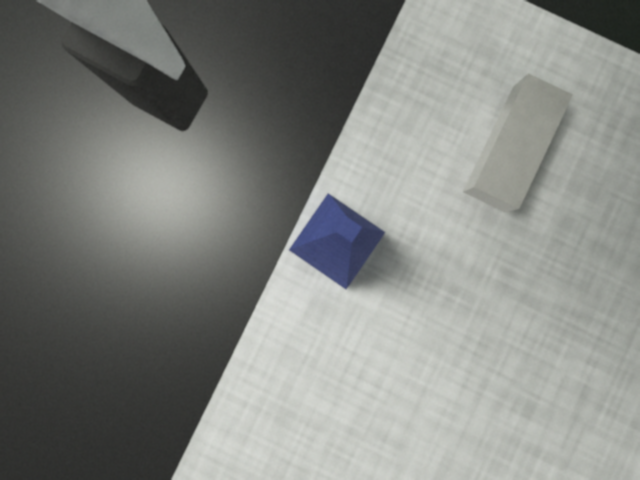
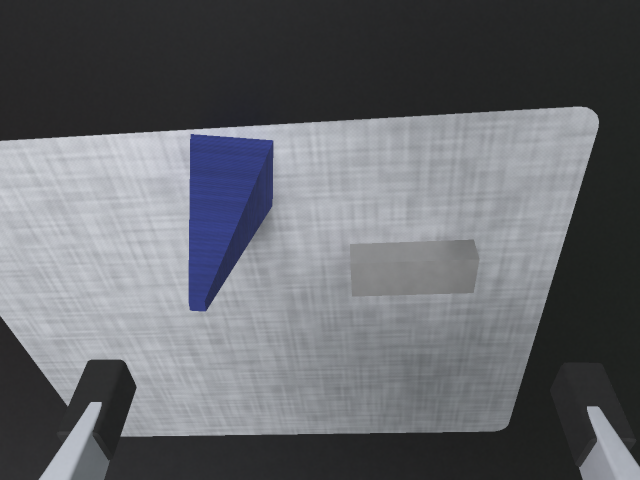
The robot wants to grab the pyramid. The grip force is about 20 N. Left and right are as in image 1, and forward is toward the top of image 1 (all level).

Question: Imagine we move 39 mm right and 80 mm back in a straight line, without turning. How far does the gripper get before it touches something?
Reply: All the way
